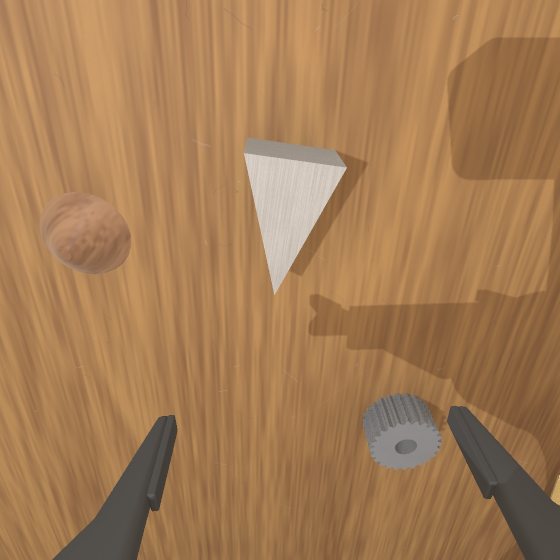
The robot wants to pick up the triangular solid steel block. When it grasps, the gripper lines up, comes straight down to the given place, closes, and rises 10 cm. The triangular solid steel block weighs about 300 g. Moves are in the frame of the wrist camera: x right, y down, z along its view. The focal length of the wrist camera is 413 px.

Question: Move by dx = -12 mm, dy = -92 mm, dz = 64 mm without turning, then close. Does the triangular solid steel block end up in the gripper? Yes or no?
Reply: Yes

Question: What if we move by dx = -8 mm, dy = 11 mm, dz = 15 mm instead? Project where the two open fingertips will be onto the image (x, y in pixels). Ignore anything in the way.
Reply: (163, 440) and (404, 431)

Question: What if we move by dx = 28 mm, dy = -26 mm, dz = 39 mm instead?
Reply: (279, 315) and (481, 309)
